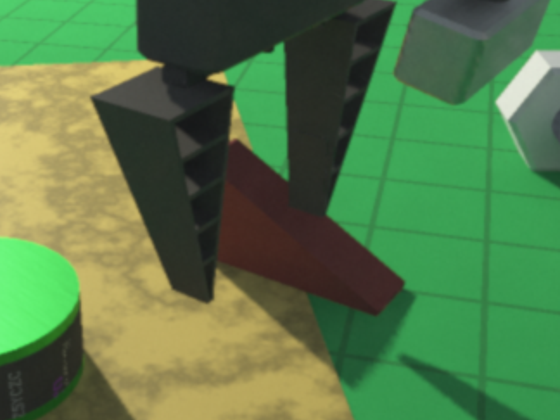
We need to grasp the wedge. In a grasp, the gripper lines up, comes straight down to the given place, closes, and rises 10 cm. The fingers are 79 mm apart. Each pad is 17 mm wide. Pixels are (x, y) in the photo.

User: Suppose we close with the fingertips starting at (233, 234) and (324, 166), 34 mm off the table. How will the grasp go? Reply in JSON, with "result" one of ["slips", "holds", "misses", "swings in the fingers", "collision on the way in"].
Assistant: {"result": "holds"}
